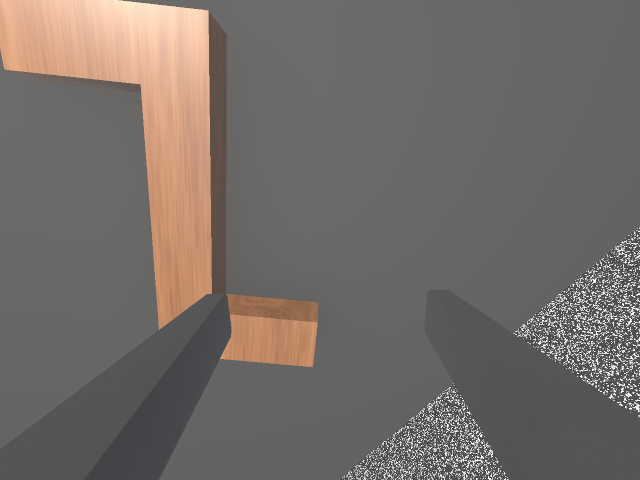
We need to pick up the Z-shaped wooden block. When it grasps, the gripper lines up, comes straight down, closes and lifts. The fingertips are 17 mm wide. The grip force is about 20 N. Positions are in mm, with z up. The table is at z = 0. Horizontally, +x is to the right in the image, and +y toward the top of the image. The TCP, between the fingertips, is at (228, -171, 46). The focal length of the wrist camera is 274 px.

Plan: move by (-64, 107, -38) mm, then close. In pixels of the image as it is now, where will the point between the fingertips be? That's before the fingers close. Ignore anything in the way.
(159, 5)

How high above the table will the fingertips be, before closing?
8 mm

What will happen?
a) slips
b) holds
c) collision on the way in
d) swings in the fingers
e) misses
c
